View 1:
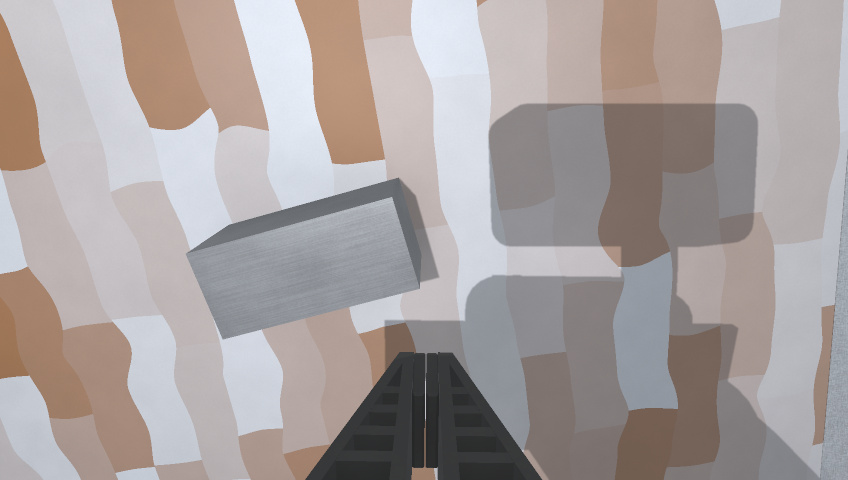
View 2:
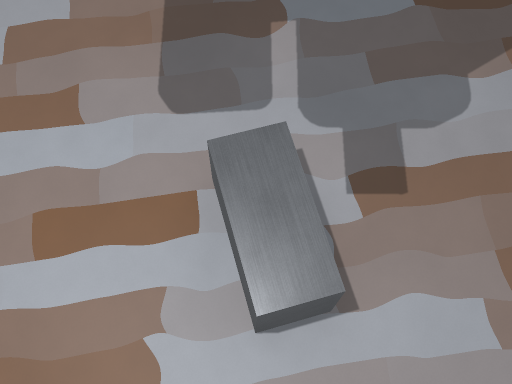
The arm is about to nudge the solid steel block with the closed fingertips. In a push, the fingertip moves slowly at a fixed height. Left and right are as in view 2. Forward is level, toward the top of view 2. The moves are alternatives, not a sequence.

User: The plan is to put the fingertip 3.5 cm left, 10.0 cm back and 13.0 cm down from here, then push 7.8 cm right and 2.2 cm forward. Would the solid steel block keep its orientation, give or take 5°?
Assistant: No

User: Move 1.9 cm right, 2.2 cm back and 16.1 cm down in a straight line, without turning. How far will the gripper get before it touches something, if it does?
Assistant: About 12.1 cm

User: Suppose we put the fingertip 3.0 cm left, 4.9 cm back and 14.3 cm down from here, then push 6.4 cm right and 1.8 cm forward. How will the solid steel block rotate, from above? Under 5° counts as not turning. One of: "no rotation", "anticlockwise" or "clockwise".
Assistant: clockwise

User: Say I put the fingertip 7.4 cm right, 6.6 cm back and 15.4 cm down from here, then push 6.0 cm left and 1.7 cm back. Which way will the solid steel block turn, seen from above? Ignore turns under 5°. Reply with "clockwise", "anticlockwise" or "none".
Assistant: clockwise

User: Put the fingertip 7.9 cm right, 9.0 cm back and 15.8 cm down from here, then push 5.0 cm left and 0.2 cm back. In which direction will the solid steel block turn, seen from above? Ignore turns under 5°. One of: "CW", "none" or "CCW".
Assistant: CW

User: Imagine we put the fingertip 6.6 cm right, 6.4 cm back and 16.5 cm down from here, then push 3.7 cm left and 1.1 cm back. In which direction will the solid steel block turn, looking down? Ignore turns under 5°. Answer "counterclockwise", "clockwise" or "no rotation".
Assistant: clockwise

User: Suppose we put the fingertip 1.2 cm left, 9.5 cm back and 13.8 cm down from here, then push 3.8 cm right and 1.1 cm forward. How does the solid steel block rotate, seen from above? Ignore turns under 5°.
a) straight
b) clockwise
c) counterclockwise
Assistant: c

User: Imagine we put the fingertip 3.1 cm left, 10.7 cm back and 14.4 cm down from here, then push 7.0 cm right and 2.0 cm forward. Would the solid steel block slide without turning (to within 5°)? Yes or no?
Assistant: No

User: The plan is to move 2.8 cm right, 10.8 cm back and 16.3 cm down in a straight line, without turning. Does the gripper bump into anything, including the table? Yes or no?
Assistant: Yes

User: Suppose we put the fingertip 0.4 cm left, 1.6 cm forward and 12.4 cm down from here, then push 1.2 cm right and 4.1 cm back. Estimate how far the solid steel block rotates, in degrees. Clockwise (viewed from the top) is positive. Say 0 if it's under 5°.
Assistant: 0

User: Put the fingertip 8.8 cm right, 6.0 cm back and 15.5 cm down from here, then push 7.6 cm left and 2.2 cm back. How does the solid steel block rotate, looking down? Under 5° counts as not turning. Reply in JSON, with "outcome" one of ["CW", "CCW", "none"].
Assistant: {"outcome": "CW"}
